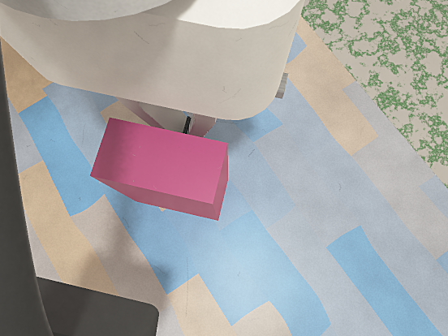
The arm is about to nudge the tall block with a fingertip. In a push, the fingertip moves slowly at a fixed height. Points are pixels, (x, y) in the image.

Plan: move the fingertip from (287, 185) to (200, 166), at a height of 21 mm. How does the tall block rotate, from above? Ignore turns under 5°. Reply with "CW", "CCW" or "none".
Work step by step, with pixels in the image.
In the image, it goes mostly left.
The center of mass is at (173, 177). Projected to the push's height, it's at (177, 183).
The push's line passes above the center of mass.
Pushing left, above the center of mass, turns it counterclockwise.
Answer: CCW
